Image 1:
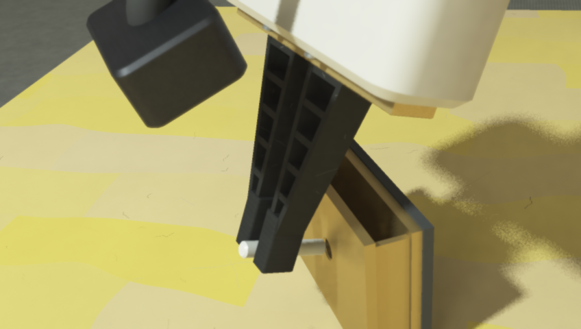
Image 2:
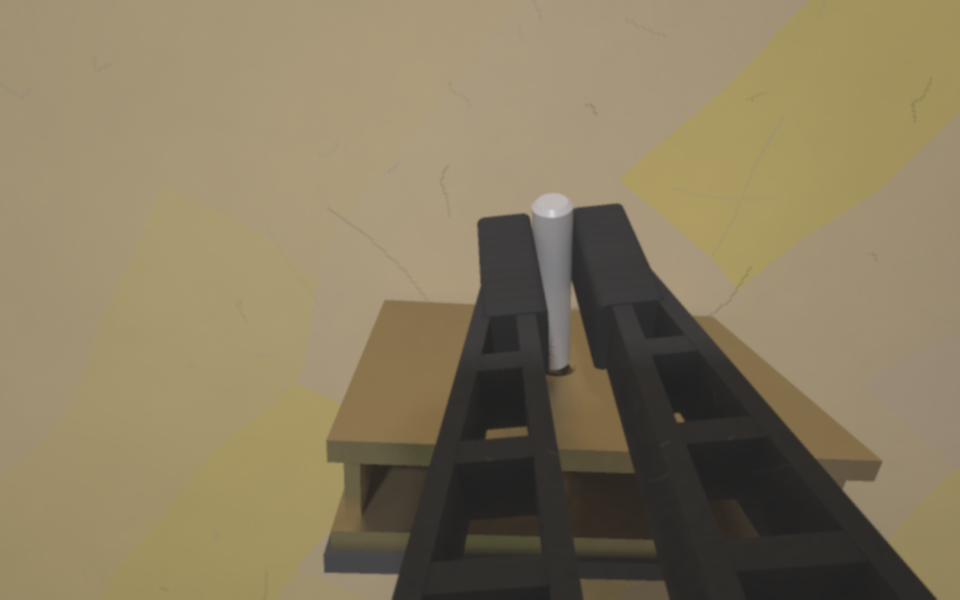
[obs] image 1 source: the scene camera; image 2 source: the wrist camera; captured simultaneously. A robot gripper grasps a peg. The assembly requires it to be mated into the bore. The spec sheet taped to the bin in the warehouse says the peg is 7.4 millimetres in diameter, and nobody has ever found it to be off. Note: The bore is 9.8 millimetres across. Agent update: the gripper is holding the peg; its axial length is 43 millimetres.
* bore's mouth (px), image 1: (327,248)
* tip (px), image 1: (322,246)
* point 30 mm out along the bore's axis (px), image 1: (265,265)
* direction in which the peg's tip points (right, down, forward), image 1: [0.84, 0.03, 0.54]
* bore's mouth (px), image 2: (552,364)
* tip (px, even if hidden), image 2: (553,359)
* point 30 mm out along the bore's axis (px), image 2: (568,241)
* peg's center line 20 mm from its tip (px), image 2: (553,296)
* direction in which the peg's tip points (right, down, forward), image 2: [0.10, 0.74, 0.67]
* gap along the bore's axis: 2 mm
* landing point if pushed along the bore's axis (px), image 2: (552,368)
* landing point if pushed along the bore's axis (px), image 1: (327,245)

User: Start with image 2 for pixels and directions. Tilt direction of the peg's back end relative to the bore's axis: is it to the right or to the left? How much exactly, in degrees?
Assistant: 5 deg left

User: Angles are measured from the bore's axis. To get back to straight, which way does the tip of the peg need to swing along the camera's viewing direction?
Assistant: Toward the camera

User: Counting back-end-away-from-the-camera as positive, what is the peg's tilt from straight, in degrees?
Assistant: -23 degrees

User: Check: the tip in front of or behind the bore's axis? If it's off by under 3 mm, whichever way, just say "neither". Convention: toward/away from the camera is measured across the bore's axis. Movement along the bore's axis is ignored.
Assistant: neither

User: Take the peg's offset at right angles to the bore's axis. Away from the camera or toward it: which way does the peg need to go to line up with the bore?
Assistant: away
